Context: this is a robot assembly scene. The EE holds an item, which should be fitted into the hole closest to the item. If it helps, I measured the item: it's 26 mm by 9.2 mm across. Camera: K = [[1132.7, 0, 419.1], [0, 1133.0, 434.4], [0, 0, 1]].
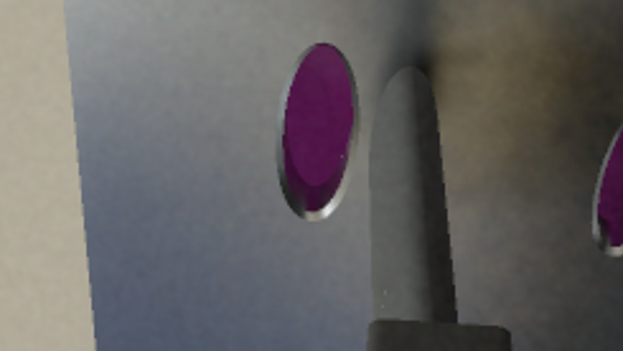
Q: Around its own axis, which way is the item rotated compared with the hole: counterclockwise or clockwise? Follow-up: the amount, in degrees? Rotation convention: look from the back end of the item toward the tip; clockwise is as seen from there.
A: Counterclockwise, 3°
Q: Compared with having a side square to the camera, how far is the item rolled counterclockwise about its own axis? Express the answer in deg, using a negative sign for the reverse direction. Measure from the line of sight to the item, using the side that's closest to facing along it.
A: -7
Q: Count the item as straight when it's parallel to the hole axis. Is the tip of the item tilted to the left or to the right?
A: The tip is tilted to the left.
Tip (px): [403, 154]
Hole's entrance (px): [317, 137]
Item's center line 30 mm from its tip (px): [412, 302]
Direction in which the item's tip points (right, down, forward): [-0.04, -0.74, 0.67]
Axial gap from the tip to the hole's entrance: 2.9 mm
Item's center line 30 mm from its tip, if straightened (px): [400, 300]
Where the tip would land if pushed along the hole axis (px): [403, 142]
